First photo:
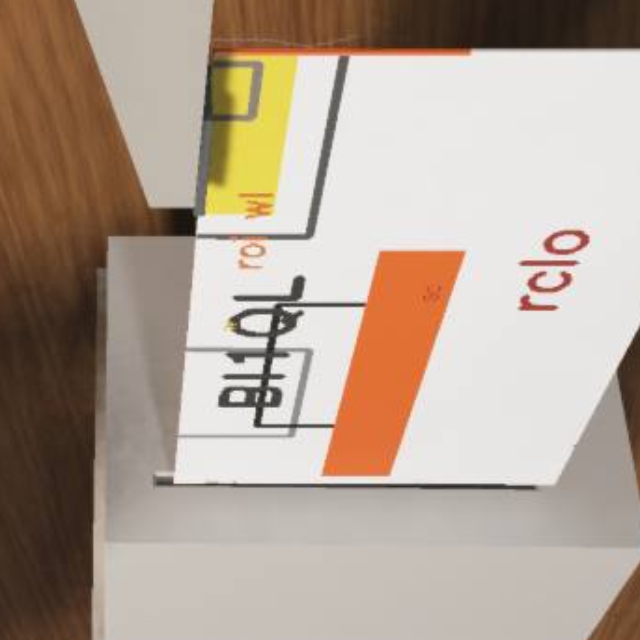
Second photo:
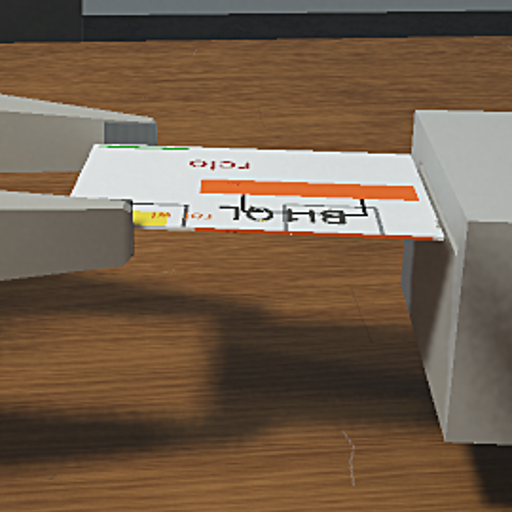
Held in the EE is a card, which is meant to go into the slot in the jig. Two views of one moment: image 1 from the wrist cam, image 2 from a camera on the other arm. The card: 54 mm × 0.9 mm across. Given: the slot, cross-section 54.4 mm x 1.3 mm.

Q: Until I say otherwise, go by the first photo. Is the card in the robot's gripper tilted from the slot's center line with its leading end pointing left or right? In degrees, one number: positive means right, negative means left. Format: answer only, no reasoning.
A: 0
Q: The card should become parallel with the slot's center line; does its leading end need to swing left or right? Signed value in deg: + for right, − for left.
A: 0
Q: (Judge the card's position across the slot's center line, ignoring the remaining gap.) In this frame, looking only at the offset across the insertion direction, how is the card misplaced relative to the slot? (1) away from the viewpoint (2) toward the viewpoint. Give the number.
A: 2
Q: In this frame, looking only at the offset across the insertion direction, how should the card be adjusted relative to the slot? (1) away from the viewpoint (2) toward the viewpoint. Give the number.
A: 1
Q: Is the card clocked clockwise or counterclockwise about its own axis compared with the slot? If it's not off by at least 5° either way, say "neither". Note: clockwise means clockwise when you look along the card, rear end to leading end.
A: neither
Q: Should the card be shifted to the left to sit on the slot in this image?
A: Yes
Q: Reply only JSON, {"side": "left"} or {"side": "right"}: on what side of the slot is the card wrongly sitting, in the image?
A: {"side": "right"}
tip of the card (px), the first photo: [363, 481]
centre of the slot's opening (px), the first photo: [346, 480]
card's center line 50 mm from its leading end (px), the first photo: [428, 274]
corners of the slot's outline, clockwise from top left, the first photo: [163, 474], [528, 478], [529, 486], [163, 482]
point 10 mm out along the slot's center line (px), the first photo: [356, 445]
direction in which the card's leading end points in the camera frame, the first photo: [0.00, 0.50, 0.86]
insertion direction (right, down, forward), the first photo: [0.00, 0.51, 0.86]
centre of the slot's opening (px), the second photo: [436, 202]
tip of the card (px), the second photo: [426, 193]
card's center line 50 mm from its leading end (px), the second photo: [222, 185]
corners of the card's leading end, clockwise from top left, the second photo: [411, 156], [444, 234], [443, 238], [411, 159]
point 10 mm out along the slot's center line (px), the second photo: [394, 200]
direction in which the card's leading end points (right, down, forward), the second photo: [1.00, 0.03, -0.05]
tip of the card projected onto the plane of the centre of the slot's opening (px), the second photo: [435, 193]
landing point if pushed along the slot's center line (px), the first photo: [361, 489]
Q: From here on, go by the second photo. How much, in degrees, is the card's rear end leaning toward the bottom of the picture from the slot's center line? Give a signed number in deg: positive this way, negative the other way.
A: 0
